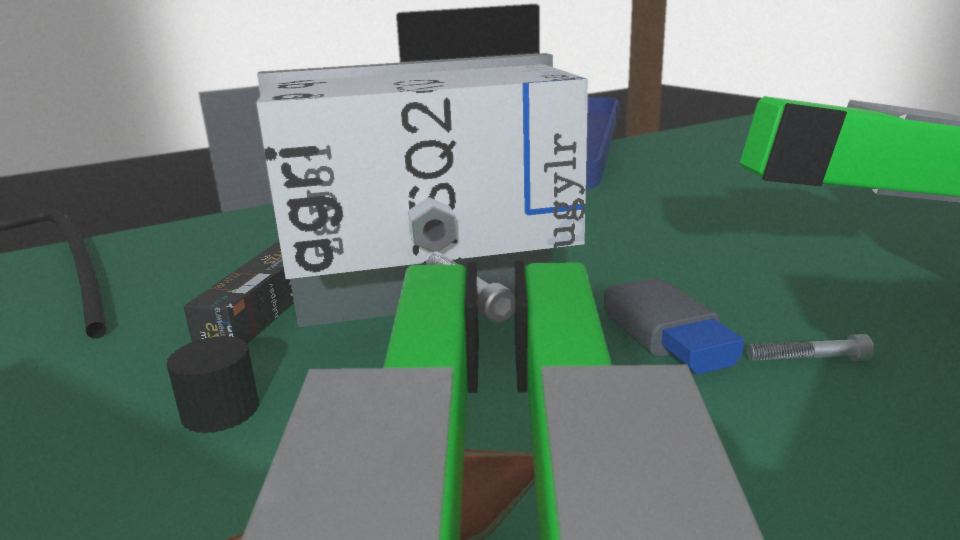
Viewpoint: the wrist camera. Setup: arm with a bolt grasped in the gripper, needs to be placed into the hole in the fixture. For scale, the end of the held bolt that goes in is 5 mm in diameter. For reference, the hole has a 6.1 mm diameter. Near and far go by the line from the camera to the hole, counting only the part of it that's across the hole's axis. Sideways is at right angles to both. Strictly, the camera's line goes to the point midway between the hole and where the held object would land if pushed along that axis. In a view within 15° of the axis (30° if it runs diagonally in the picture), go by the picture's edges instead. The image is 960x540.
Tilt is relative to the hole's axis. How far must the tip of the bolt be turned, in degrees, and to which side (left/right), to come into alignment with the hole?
16 degrees, right
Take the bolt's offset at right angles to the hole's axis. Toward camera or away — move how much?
4 mm toward the camera.
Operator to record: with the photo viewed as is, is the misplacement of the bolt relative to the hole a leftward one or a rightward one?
Leftward
